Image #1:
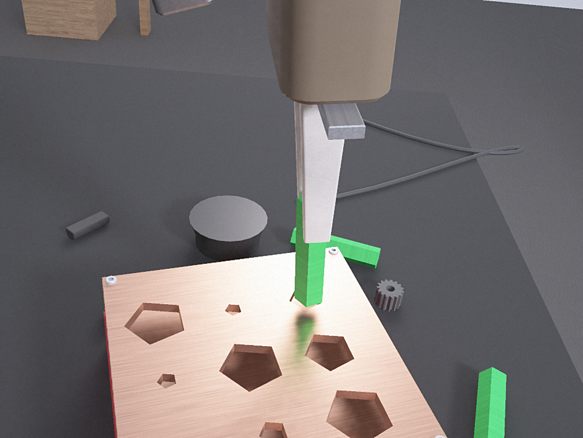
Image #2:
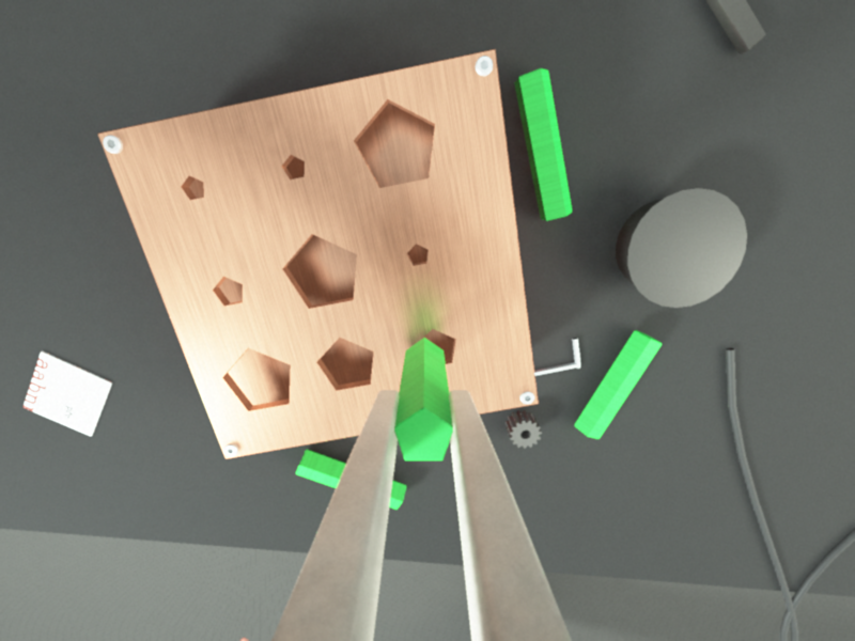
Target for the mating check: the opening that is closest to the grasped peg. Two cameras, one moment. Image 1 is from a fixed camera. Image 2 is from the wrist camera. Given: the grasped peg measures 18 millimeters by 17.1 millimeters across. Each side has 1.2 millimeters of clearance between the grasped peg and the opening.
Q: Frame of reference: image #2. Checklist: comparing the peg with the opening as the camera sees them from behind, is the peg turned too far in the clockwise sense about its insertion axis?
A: Yes

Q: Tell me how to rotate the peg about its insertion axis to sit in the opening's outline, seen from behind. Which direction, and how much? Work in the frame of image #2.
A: Counterclockwise, 11 degrees

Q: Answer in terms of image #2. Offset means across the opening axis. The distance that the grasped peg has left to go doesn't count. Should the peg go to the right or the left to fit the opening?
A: It should go to the right.

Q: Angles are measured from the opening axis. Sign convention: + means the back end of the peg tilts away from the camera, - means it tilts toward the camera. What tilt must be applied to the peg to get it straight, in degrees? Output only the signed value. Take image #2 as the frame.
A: +4

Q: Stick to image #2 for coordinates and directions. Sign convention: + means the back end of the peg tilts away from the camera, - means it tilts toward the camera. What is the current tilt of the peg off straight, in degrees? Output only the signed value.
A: -4
